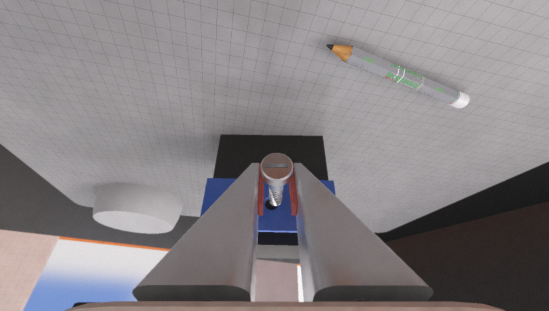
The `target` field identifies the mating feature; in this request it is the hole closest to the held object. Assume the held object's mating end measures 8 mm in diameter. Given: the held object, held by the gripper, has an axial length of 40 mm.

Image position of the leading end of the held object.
[275, 200]
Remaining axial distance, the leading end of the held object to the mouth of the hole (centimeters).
1.03 cm
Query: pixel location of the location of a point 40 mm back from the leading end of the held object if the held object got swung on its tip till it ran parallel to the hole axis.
[276, 165]
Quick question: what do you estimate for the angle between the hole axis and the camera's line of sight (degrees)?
22 degrees
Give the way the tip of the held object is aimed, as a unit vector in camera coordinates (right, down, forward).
[0.00, 0.55, 0.83]
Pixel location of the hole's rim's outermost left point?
[264, 202]
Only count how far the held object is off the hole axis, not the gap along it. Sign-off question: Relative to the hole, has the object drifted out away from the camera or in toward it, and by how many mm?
In toward the camera, 2.1 mm
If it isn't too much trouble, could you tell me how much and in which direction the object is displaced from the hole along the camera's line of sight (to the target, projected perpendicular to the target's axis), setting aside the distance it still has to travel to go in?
2.1 mm toward the camera
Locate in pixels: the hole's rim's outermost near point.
[271, 209]
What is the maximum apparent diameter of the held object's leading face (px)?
13 px
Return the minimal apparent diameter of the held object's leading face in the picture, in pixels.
12 px
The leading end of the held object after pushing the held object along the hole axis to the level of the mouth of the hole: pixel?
[275, 206]
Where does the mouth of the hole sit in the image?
[271, 203]
